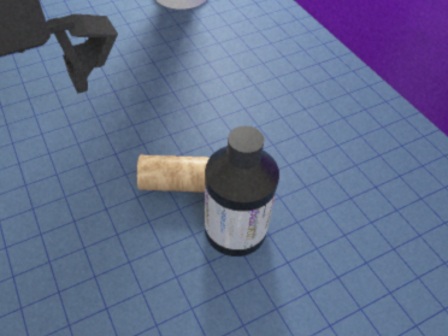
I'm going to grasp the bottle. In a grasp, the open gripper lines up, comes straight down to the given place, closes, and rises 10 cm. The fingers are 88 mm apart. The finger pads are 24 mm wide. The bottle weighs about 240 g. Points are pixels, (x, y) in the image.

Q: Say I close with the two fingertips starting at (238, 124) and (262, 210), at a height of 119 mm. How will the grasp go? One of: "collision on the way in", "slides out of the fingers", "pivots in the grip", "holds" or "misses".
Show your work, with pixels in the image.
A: Way in: clear.
The fingers overlap it by 16 mm from their tips.
Width at the pads: 28 mm
Once gripped, the pads press on it head-on.
Weight: about 240 g
Center of mass: (239, 198), 2 mm horizontally from the middle of where it's gripped
The pads can hold that.
Answer: holds
